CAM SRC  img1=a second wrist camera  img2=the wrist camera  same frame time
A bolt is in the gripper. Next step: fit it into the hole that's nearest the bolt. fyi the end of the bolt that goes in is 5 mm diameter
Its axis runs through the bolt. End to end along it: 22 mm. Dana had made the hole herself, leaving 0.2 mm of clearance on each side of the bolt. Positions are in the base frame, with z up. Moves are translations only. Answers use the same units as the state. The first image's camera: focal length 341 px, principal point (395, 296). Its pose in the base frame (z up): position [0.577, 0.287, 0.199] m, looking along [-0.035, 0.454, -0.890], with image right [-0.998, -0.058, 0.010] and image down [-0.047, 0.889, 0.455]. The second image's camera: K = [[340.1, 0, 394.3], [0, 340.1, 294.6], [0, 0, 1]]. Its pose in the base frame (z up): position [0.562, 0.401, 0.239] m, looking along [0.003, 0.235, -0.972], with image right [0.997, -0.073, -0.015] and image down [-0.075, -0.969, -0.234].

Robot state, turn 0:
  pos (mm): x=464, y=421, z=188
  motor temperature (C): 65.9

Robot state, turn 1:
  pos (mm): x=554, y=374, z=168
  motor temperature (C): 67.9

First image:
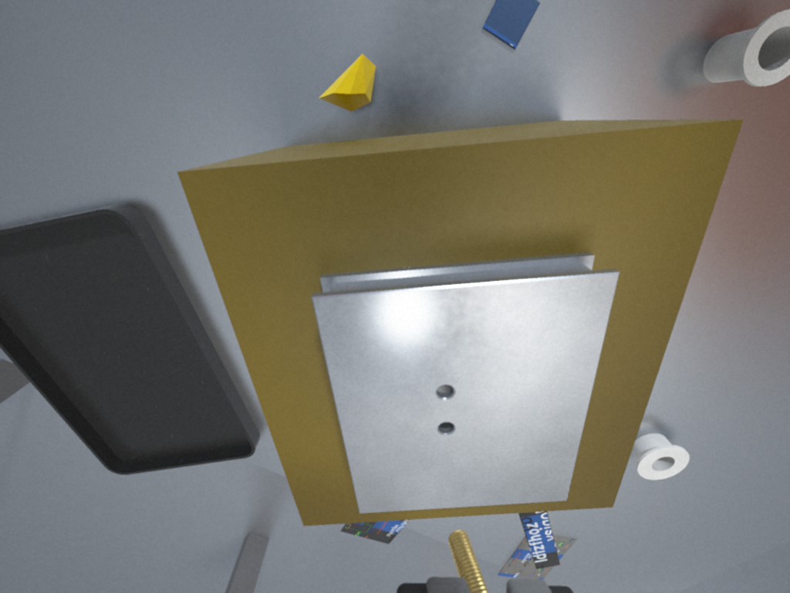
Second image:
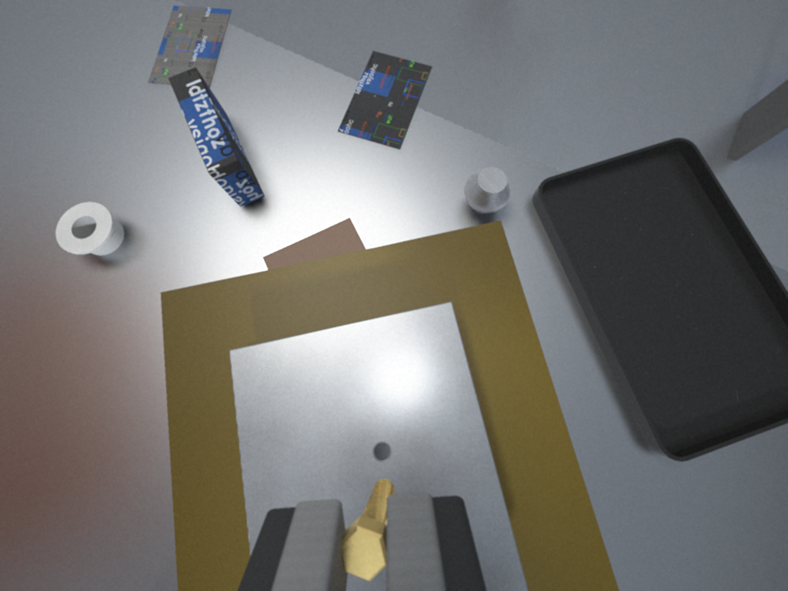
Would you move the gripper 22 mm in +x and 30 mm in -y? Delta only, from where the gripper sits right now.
x=22, y=-30, z=0
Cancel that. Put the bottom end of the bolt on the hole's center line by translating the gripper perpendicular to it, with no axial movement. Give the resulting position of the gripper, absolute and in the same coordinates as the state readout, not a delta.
x=552, y=375, z=168
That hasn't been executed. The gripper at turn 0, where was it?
x=464, y=421, z=188
